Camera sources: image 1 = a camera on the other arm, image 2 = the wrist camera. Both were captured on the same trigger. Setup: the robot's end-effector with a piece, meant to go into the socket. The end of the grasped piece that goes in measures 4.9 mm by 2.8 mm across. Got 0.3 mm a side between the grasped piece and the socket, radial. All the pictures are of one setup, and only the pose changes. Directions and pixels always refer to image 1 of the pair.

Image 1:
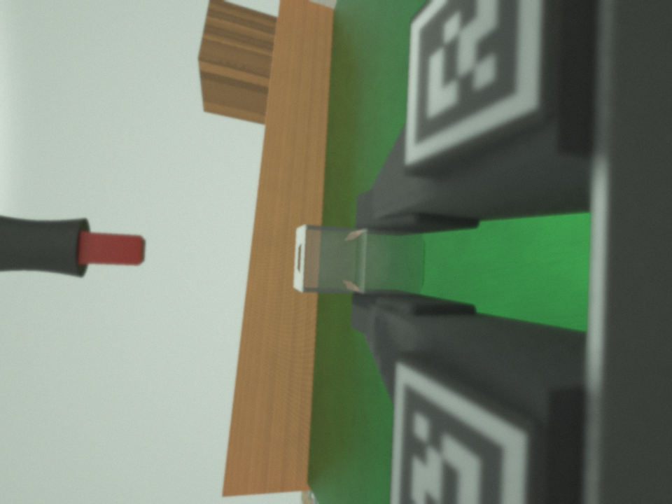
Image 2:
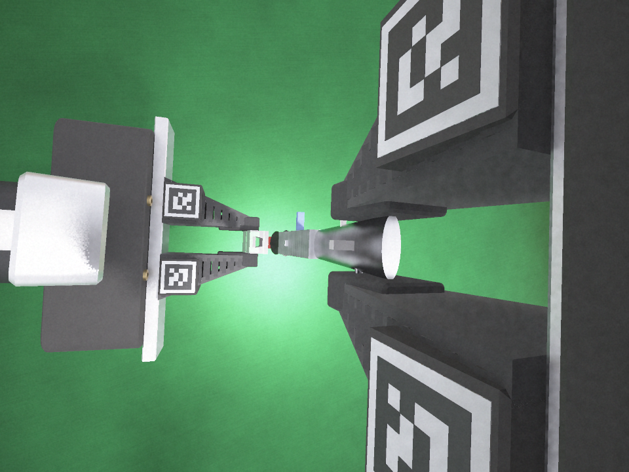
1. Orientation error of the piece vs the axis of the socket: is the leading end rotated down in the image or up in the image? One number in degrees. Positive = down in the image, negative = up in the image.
0
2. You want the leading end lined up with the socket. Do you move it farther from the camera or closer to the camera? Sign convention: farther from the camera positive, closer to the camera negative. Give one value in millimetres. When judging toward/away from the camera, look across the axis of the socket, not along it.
0.0
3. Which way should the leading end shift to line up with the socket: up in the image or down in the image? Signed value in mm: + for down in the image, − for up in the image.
0.0
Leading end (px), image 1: (143,250)
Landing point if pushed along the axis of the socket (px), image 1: (299,258)
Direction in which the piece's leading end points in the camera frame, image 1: [0.96, 0.05, 0.27]
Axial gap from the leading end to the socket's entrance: 25.3 mm

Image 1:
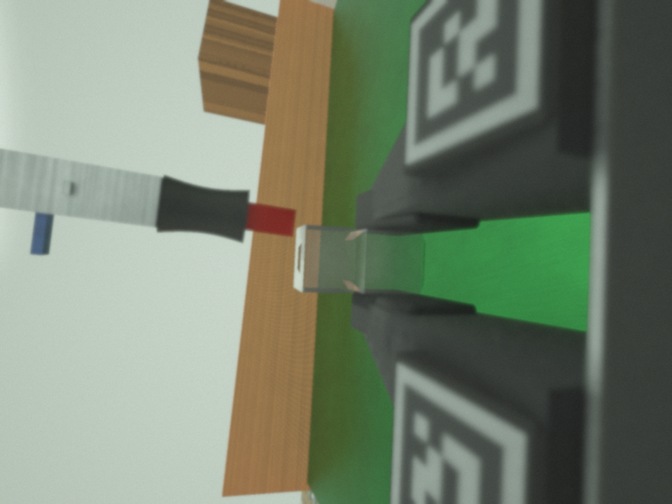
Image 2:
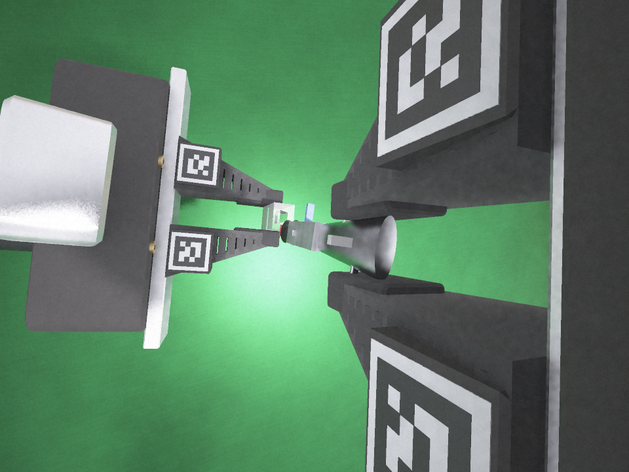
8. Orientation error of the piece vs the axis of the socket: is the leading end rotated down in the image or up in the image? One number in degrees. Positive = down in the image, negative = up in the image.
4
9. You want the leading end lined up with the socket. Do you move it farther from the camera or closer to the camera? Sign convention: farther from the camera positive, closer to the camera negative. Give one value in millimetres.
0.0
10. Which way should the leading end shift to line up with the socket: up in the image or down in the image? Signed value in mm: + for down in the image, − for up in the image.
6.1
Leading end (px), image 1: (293,223)
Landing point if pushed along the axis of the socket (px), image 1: (301,224)
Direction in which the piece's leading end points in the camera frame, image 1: [0.94, 0.12, 0.33]
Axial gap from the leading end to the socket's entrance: 1.5 mm

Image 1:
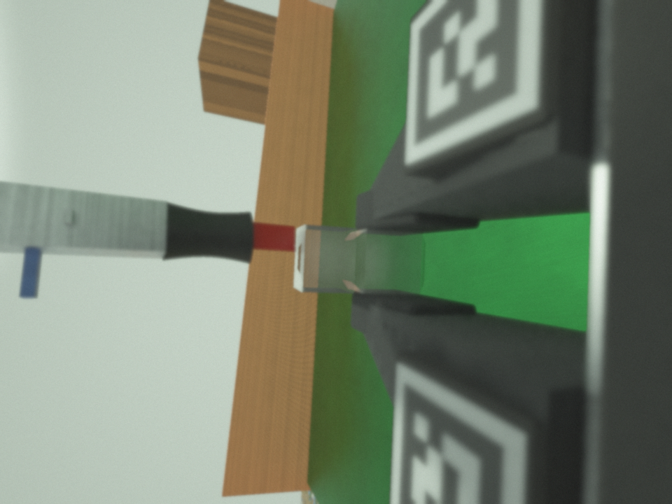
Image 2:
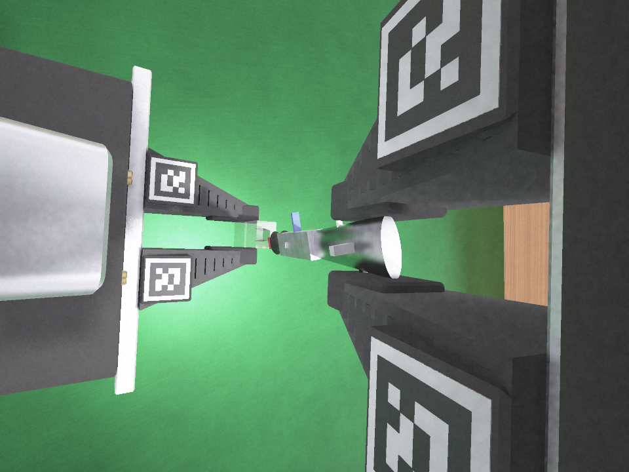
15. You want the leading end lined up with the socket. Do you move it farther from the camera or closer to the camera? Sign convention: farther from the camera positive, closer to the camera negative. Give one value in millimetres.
-2.0
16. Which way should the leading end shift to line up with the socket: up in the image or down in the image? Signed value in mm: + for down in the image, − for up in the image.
3.1
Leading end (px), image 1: (292,240)
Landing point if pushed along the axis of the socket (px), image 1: (298,241)
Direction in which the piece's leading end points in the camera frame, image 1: [0.84, 0.05, 0.54]
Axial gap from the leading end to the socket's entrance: 1.1 mm

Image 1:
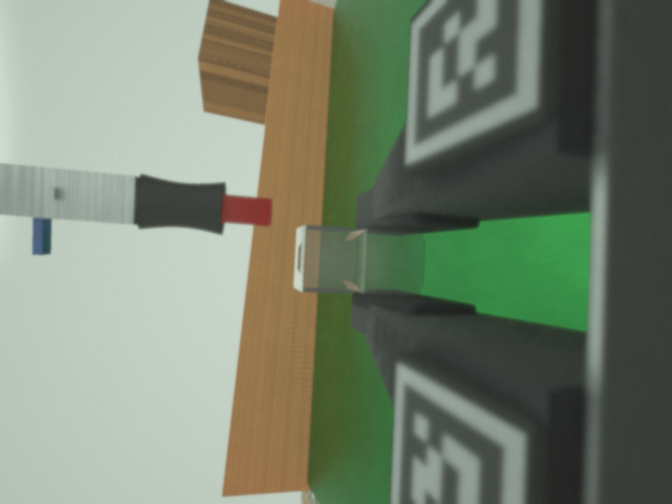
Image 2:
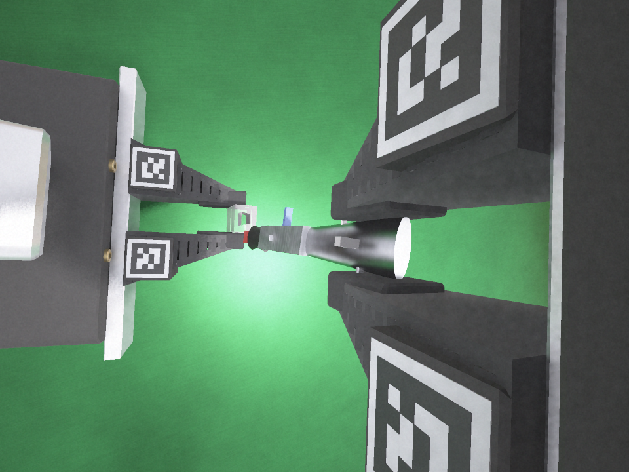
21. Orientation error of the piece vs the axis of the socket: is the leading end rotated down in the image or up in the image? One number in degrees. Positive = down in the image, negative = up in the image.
1
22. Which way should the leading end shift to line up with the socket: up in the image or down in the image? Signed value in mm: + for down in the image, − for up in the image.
7.7
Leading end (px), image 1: (271,212)
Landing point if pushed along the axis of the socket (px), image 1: (301,215)
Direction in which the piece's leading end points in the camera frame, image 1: [0.98, 0.07, 0.16]
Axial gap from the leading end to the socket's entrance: 5.4 mm
